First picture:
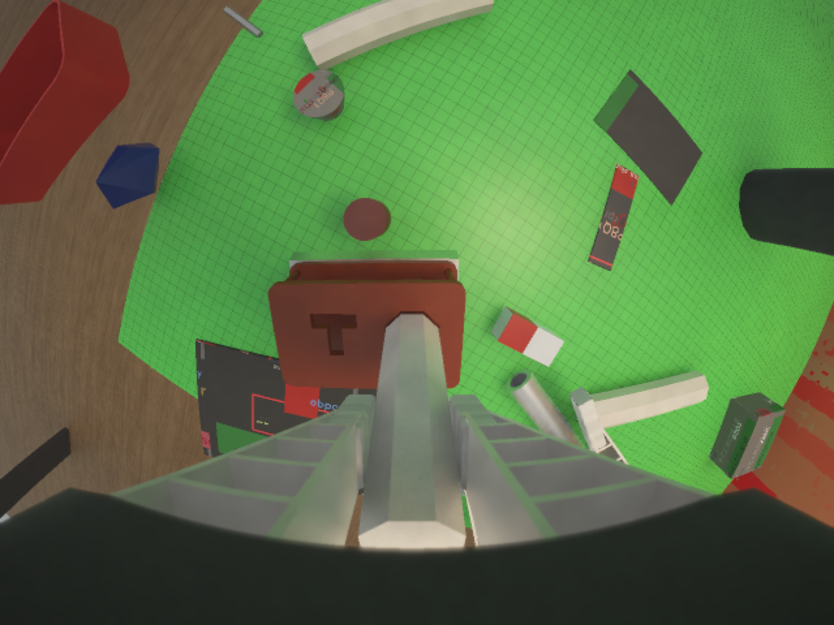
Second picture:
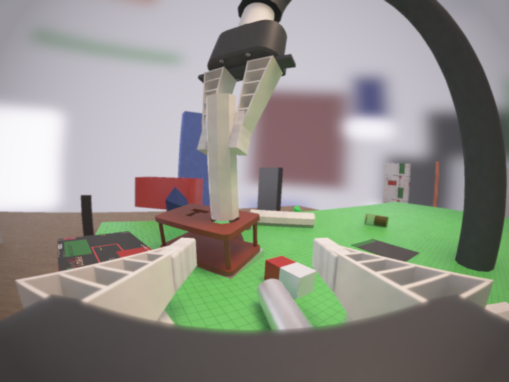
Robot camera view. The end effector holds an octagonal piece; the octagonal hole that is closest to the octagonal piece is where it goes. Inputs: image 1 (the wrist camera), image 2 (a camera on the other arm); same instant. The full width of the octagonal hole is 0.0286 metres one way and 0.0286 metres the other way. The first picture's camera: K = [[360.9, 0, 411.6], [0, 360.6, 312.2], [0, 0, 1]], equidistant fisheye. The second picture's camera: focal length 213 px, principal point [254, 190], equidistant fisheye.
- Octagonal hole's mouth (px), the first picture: [412, 335]
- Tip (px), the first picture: [412, 337]
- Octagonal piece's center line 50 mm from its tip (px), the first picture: [412, 395]
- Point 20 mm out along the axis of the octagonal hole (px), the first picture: [412, 354]
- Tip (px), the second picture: [224, 216]
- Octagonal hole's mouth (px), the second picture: [224, 218]
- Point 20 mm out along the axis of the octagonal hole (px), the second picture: [223, 199]
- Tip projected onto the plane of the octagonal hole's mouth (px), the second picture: [224, 218]
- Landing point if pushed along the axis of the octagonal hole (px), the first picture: [412, 335]
